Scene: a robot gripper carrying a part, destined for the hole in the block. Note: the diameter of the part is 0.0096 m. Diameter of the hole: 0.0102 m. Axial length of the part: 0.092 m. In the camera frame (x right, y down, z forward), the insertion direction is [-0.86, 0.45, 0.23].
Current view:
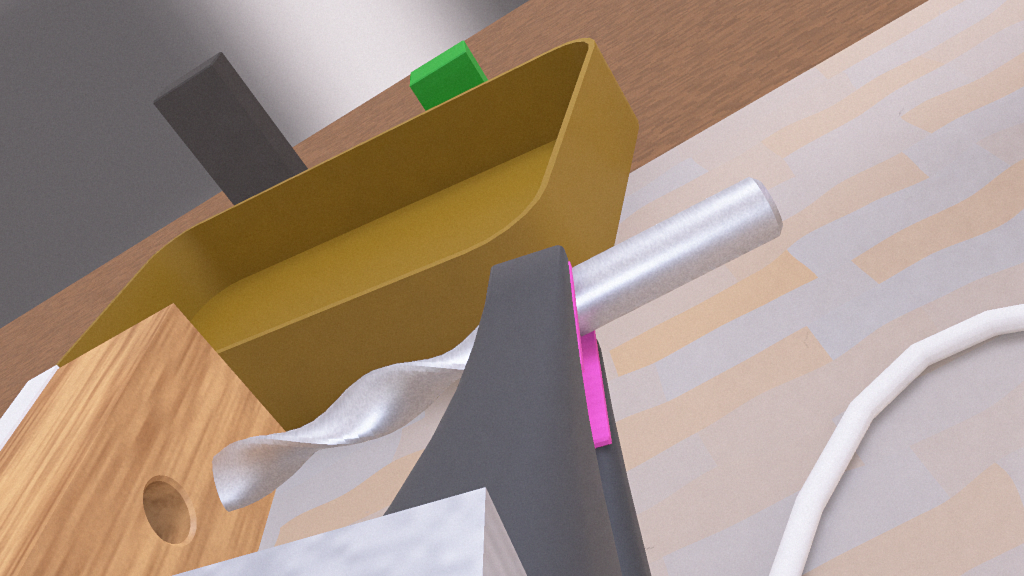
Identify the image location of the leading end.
(222, 483)

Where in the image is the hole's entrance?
(170, 510)

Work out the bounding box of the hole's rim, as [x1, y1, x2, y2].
[146, 479, 193, 542]

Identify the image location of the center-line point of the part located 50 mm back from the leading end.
(512, 334)

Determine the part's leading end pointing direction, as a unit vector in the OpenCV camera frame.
[-0.88, 0.46, 0.09]

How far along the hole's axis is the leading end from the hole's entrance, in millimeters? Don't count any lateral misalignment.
9 mm

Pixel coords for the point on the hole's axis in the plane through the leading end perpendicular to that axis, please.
(215, 487)

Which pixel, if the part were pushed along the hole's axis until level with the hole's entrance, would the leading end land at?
(177, 506)

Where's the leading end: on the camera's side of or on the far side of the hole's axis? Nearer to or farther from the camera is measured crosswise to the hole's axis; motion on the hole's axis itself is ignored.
far side

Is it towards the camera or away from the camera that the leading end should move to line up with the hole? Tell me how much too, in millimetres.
towards, 2 mm

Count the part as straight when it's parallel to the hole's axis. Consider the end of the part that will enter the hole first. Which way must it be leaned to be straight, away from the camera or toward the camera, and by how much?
Away from the camera, 8°

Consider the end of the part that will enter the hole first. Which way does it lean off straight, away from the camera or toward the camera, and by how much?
Toward the camera, 8°
